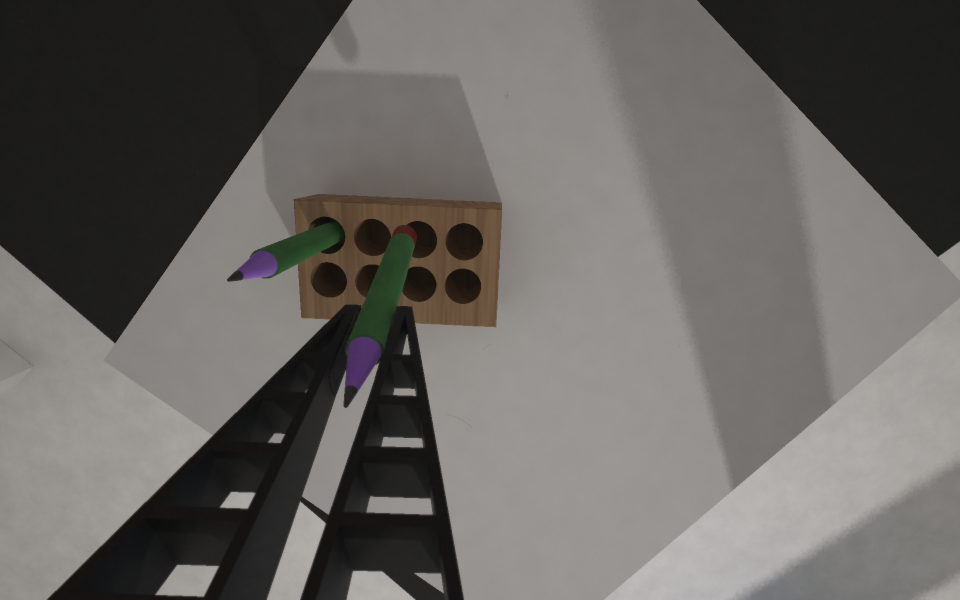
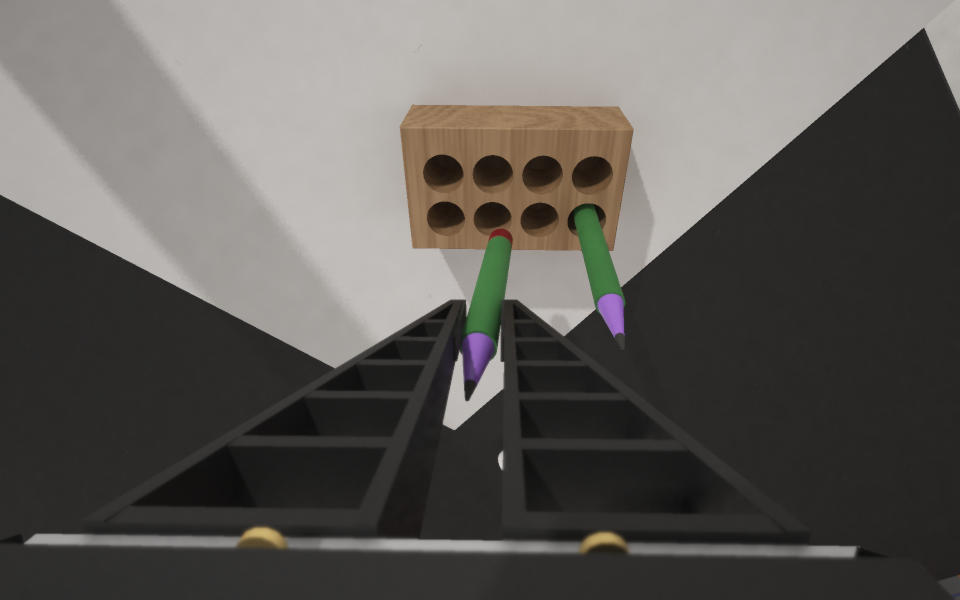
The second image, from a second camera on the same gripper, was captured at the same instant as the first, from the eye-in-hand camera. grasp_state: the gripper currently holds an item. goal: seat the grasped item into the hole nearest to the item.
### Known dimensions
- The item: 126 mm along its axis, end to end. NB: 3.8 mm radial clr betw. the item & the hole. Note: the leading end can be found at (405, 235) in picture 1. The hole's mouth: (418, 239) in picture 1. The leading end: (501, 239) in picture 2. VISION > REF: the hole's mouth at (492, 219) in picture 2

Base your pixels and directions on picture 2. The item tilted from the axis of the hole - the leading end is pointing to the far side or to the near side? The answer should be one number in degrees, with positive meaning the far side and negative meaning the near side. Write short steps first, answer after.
If it were straight, the item would be seen about 29° from end-on
It's seen about 19° from end-on
Its back end leans 29 - 19 = 10° to the near side, so its leading end points to the far side
Answer: 10

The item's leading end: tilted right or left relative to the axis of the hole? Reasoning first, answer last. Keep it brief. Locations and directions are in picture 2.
Leading end at (501, 239)
50 mm back along its center line: (492, 280)
If it were straight, that would be at (499, 301)
The difference has a component of 8.3 px left
At about 2.56 px/mm, that's 8.3 / 2.56 = 3.2 mm
Its back end leans asin(3.2 / 50) = 4° that way, so its leading end points right
Answer: Right

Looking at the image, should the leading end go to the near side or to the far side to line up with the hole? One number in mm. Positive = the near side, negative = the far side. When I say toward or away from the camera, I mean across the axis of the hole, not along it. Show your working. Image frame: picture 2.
Picture 2: leading end at (501, 239), hole at (492, 219)
Picture 1: leading end at (405, 235), hole at (418, 239)
Let g be the gap along the axis, d the offset away from picture 2's camera, and s the offset to the right in picture 2
s ≈ 4.4 mm
In picture 2 it looks 9.1 mm out along the axis: 0.45 g + 0.89 d - 0.02 s = 9.1
In picture 1 it looks 3.0 mm out along the axis: 0.22 g - 0.73 d + 0.65 s = 3.0
Solving: g = 13.0 mm, d = 3.7 mm
Answer: 3.7
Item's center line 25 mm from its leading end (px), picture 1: (398, 255)
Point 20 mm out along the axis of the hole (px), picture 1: (411, 246)
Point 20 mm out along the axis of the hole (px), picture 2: (491, 239)
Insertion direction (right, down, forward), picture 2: [0.02, -0.59, 0.81]
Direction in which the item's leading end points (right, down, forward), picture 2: [0.08, -0.42, 0.90]
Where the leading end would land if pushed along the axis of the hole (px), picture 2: (501, 226)
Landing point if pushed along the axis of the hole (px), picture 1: (409, 231)
